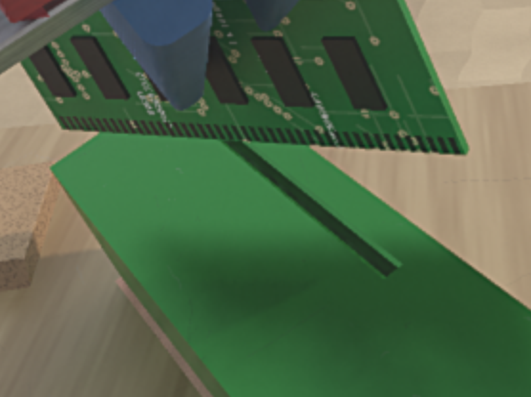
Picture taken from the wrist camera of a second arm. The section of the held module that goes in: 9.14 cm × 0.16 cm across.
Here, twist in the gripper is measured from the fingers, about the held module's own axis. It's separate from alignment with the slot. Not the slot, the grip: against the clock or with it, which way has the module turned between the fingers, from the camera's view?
against
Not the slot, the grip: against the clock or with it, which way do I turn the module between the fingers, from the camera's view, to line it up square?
with
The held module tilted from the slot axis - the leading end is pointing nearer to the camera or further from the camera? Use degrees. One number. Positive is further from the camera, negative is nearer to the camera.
4
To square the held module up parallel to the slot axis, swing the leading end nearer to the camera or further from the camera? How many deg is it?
Nearer, 4 degrees
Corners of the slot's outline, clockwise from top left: [176, 101], [186, 94], [392, 261], [380, 270]
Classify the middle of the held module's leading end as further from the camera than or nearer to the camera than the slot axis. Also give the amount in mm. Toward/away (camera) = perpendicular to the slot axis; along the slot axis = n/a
Nearer, 9 mm
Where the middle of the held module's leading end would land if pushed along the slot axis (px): [273, 193]
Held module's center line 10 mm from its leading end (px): [219, 96]
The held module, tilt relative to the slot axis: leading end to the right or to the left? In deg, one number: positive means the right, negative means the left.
-1
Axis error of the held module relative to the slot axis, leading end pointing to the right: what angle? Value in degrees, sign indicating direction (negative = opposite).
-1
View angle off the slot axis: 59 degrees
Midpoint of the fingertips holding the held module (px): [206, 44]
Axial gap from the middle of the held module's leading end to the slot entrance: 13 mm
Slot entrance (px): [267, 168]
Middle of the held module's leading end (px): [242, 139]
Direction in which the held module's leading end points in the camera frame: [0.38, 0.80, 0.47]
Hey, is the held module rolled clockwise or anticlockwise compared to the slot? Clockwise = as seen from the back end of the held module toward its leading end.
Anticlockwise
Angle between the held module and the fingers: 34 degrees
